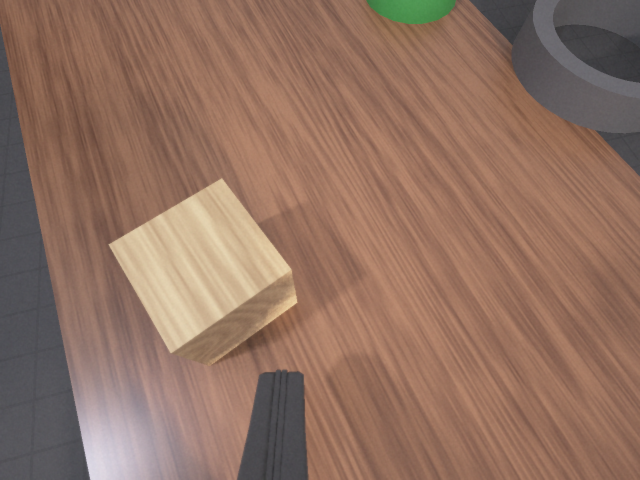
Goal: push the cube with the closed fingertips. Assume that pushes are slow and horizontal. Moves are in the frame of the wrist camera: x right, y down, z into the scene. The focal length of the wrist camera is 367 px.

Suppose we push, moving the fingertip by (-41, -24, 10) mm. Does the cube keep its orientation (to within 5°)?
No.

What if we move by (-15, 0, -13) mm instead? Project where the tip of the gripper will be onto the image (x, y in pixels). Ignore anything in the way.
(223, 400)
